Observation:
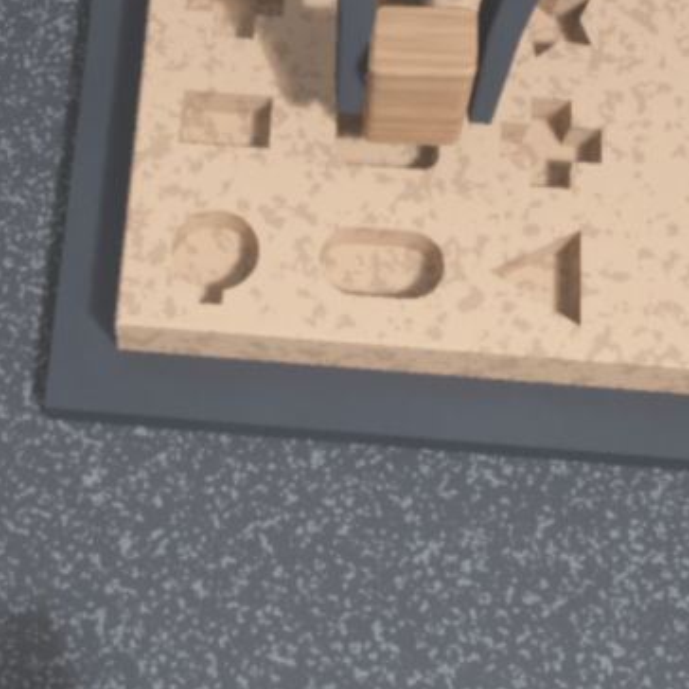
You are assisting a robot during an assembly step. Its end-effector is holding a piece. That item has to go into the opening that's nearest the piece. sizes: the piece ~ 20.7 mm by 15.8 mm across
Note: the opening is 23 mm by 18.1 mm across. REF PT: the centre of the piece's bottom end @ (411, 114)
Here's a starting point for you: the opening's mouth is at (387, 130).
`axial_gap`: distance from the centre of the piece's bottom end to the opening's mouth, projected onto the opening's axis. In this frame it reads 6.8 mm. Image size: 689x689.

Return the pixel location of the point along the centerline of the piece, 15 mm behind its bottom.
(417, 76)
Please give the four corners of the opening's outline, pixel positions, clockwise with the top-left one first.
(337, 91), (441, 98), (438, 171), (333, 163)
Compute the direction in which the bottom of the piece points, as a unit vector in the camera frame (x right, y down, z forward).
[0.09, 0.30, 0.95]
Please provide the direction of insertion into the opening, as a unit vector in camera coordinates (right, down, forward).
[0.01, 0.29, 0.96]
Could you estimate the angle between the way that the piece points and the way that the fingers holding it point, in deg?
33
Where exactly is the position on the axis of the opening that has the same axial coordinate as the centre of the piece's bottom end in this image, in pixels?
(392, 114)
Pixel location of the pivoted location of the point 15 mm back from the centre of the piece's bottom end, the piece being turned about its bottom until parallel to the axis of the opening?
(423, 76)
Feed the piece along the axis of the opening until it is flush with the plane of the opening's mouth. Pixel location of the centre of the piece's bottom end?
(406, 130)
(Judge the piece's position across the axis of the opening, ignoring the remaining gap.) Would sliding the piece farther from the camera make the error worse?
Yes
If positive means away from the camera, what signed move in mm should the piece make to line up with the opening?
-1.4 mm
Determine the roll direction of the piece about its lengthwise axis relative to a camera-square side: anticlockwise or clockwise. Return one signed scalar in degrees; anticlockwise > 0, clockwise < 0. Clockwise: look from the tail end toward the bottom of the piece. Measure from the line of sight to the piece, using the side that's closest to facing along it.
6
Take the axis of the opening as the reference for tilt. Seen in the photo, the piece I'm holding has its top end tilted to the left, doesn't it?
Yes
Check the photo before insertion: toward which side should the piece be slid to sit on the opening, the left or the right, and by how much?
The left, 4.0 mm
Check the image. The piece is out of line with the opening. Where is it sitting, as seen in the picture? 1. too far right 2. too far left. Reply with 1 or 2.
1
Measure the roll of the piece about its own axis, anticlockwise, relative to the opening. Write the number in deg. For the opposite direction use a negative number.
0
